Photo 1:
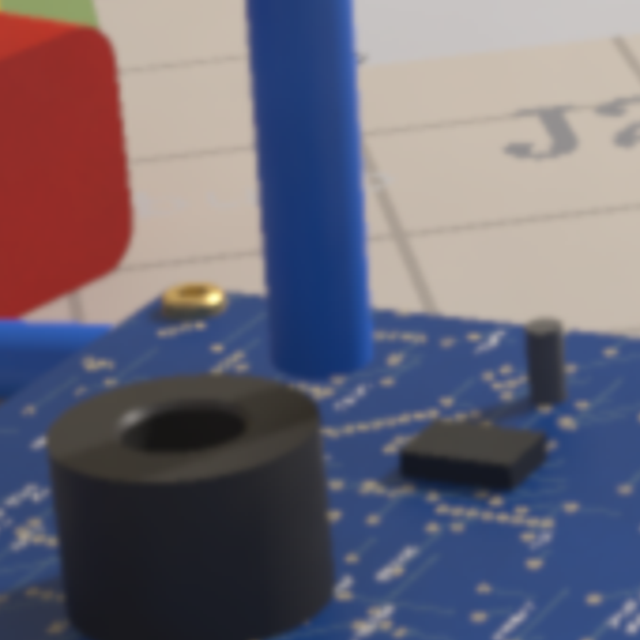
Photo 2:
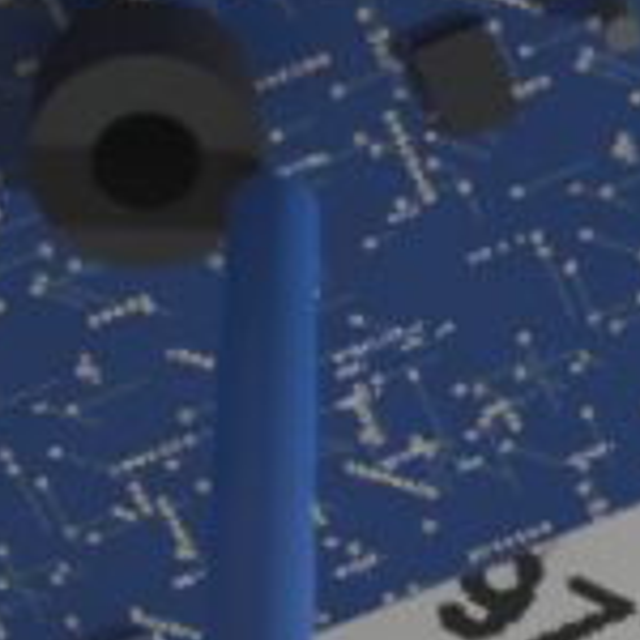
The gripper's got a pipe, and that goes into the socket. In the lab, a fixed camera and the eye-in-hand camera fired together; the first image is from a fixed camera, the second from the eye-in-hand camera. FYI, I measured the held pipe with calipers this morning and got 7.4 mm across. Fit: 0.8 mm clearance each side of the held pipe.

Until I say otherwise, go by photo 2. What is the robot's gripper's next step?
Tilt the pipe's back end 3 degrees to the right and 6 degrees toward the viewer, pivoting on its tip. Move the pipe 10 mm to the left and 3 mm toward the viewer. Then push it straight in.
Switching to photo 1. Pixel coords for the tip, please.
[321, 355]
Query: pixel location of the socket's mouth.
[182, 425]
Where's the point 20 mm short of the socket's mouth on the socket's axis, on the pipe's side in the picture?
[154, 157]
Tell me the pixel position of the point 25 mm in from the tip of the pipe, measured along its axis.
[300, 31]
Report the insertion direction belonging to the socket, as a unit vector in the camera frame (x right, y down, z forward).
[0.08, 0.93, 0.36]
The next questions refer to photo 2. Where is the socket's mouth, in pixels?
[145, 164]
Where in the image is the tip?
[272, 210]
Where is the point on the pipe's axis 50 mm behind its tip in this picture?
[258, 593]
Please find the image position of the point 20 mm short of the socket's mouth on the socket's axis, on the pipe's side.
[142, 272]
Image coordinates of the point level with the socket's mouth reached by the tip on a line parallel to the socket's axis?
[271, 195]
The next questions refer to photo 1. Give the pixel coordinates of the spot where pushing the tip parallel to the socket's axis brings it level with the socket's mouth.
[324, 393]
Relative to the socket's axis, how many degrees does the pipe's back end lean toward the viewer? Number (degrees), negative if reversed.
6
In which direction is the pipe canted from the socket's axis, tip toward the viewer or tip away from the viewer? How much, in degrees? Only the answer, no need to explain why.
away, 6 degrees
